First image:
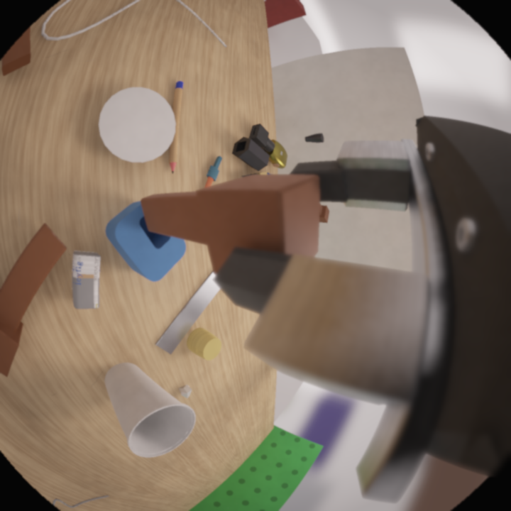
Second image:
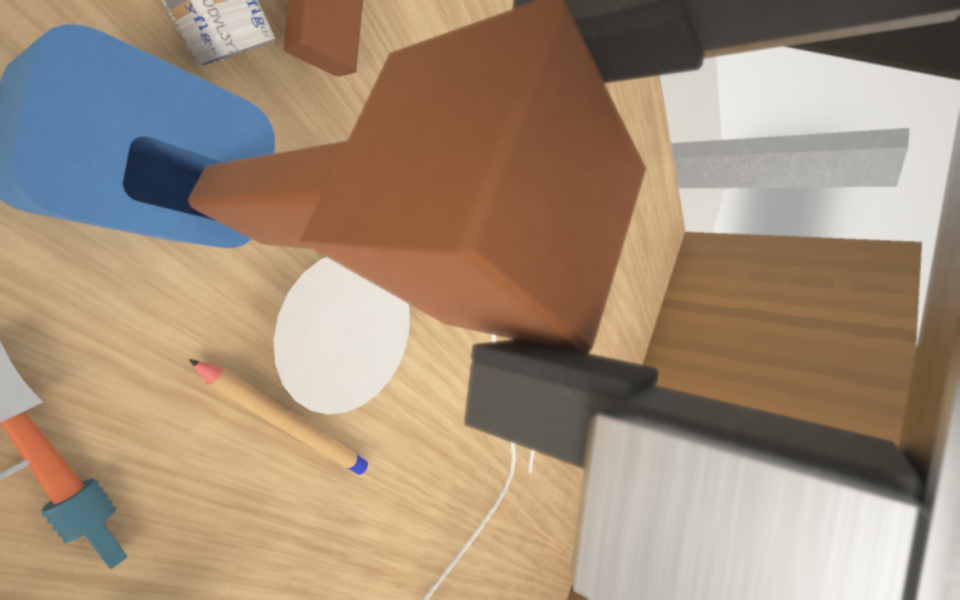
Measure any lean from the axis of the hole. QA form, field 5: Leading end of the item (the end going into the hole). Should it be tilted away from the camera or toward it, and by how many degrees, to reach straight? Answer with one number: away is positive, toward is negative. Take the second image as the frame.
-4°
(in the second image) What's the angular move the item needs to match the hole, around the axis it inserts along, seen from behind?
16 degrees counterclockwise
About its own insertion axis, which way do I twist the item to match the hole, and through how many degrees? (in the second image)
Counterclockwise, through 16 degrees.
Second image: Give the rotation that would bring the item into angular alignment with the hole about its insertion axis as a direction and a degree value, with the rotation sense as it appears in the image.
anticlockwise 16 deg
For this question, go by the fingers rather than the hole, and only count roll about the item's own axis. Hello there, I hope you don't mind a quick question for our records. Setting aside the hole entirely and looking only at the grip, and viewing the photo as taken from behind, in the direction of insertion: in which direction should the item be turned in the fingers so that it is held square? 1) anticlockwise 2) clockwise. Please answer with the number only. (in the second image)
1
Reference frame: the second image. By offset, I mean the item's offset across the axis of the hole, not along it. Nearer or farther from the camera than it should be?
farther
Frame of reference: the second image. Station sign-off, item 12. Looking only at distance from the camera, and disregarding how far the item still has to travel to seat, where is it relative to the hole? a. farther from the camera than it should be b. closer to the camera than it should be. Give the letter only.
a
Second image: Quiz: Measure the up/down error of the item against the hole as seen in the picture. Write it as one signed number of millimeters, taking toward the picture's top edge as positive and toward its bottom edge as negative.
-6.0 mm
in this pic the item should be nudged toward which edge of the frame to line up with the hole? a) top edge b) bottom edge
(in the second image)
a
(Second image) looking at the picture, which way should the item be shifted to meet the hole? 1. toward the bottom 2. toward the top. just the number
2
